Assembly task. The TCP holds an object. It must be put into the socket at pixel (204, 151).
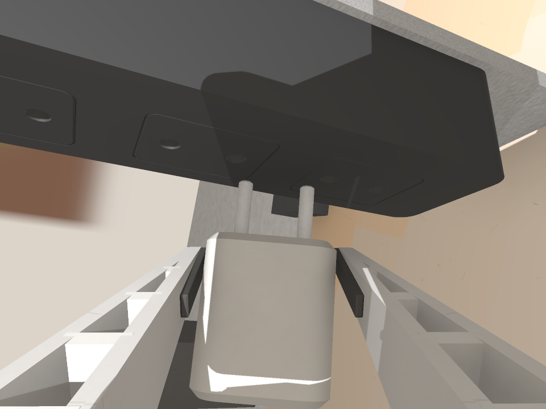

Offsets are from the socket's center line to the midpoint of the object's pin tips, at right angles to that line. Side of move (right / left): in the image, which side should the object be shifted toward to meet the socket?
Left
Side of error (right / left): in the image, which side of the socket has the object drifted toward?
Right
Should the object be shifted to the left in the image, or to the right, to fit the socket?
It should be shifted to the left.
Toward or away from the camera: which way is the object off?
Away from the camera
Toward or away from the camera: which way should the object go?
Toward the camera
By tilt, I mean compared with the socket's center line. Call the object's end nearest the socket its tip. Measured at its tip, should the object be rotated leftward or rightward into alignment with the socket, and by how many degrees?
Leftward, 3°
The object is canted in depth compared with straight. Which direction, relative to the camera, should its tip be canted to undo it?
Away from the camera
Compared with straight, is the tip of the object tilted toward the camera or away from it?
The tip is tilted 6° toward the camera.
